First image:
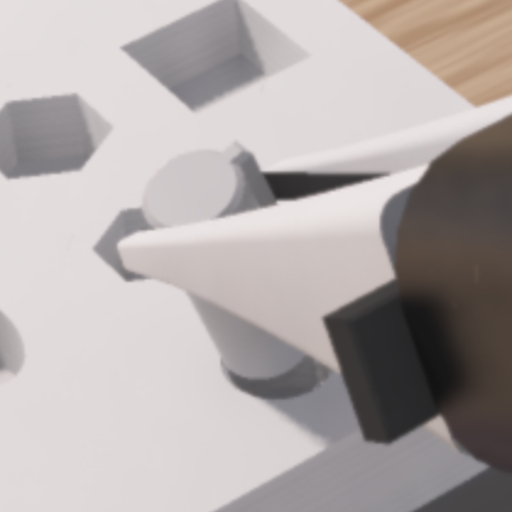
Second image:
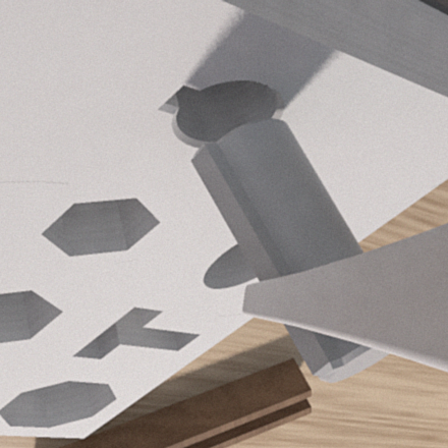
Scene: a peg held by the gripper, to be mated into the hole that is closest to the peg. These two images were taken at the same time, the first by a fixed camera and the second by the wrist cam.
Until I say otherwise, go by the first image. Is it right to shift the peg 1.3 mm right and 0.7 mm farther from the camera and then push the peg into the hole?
No. Swing the peg's rear end 12 degrees right and 12 degrees farther from the camera, pivoting on its tip. Turn it 5 degrees clockwise, as seen from its rear end. Then make that move, and guide it straight in.
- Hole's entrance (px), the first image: (279, 358)
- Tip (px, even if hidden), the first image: (268, 339)
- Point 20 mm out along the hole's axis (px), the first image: (267, 265)
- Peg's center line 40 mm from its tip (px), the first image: (193, 194)
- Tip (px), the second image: (242, 144)
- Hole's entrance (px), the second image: (228, 116)
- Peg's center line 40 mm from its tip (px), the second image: (363, 352)
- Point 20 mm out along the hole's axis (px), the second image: (256, 219)
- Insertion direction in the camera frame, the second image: [-0.28, -0.87, 0.40]
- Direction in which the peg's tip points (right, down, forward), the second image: [-0.50, -0.84, 0.20]
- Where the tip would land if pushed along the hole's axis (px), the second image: (235, 118)
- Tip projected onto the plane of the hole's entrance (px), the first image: (271, 362)
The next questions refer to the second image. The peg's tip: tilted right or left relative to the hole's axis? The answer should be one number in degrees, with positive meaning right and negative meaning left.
-14
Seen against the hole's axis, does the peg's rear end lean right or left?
Right
